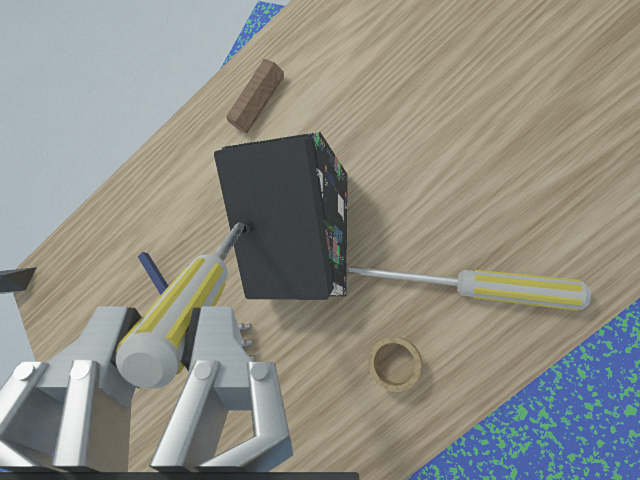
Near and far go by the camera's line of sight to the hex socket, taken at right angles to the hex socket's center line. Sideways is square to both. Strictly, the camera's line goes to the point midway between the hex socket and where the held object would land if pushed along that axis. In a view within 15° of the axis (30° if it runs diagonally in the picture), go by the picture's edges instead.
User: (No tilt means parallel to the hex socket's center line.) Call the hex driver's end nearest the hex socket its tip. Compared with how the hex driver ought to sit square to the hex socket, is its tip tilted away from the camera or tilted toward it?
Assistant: Away from the camera
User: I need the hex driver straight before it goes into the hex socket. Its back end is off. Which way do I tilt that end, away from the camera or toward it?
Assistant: Away from the camera.
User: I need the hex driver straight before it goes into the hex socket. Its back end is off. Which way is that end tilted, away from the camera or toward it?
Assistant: Toward the camera.
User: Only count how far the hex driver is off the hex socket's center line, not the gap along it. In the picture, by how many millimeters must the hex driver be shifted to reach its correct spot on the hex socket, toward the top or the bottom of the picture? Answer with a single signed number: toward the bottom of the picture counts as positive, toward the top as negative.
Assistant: +2.5 mm
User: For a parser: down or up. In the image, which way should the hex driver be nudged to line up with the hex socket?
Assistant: down
